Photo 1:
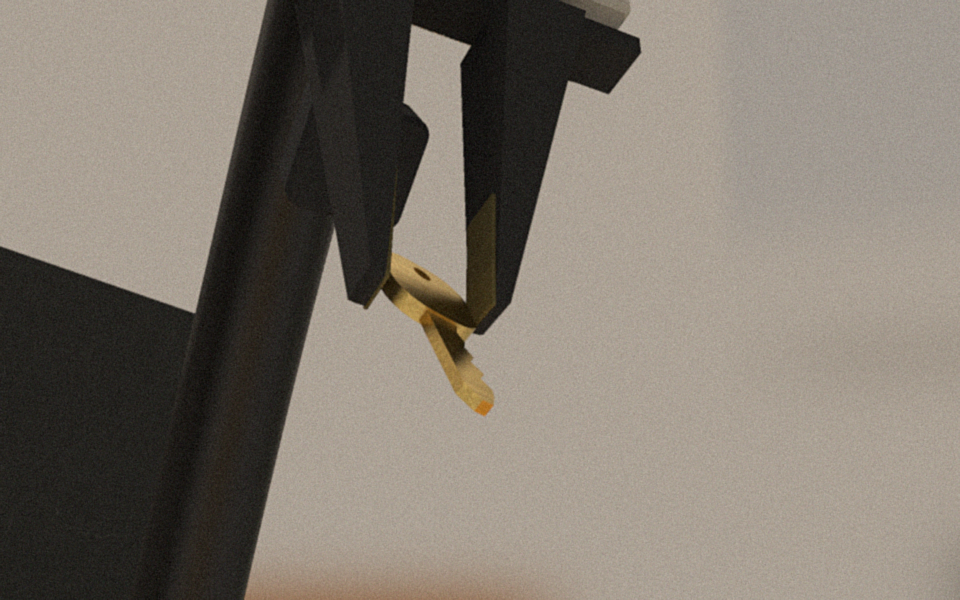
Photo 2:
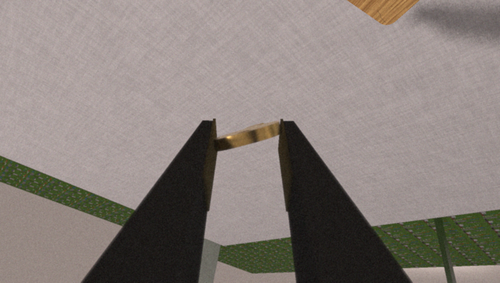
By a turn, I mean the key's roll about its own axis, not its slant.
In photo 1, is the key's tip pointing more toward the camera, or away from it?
toward
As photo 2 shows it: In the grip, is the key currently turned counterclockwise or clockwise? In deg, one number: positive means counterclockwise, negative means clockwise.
15.9
